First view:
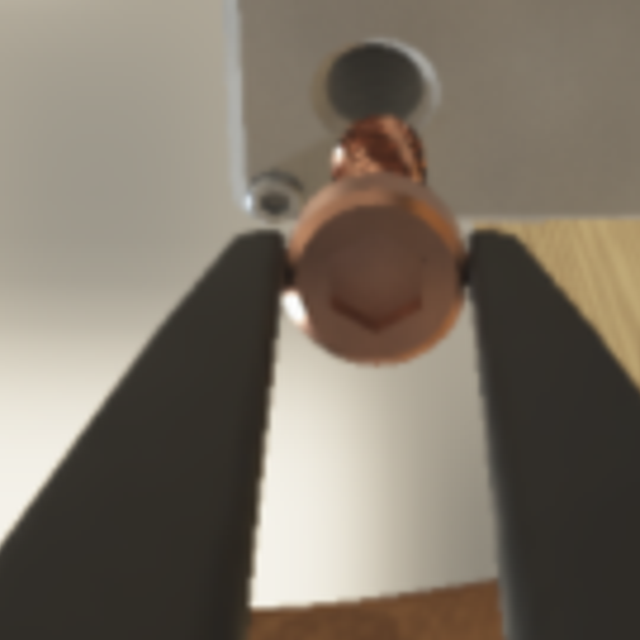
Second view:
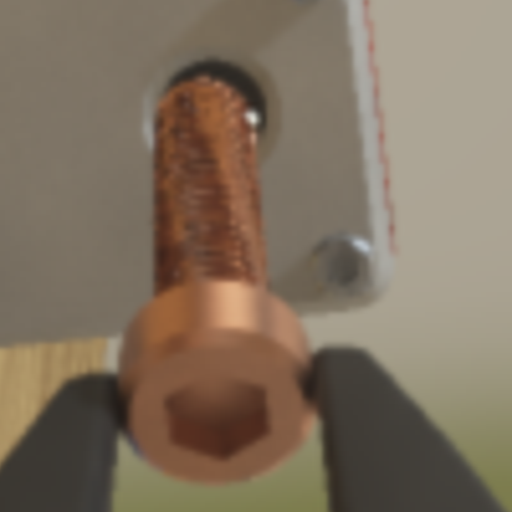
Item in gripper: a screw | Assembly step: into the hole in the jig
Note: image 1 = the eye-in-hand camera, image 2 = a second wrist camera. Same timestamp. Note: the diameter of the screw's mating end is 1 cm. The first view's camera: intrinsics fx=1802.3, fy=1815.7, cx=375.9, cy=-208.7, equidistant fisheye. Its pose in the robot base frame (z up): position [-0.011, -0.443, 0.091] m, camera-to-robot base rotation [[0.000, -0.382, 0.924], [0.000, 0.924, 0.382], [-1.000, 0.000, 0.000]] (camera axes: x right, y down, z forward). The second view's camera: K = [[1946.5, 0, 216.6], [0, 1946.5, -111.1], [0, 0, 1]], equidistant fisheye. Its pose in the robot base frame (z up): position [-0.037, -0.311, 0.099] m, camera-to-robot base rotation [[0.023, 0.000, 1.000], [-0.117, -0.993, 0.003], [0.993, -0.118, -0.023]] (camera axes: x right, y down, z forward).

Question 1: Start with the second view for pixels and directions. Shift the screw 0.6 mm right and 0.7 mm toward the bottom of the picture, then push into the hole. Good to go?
No. Tilt the screw's tail end 3 degrees left and 21 degrees toward the top of the picture, pivoting on its tip. Then make that move, and slide it straight in.
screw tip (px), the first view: x=379, y=158
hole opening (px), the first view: x=374, y=93
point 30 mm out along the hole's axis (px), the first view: x=374, y=252
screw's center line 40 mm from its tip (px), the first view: x=376, y=256
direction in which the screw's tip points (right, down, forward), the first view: [0.01, -0.02, 1.00]
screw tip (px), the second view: x=202, y=122
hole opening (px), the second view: x=212, y=115
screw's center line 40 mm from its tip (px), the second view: x=214, y=355
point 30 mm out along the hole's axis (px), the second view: x=203, y=154
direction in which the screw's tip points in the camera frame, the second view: [-0.03, -0.36, 0.93]
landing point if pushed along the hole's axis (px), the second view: x=206, y=108
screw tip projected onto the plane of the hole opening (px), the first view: x=379, y=99

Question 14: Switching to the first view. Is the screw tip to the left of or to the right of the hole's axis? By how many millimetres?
right, 0.6 mm
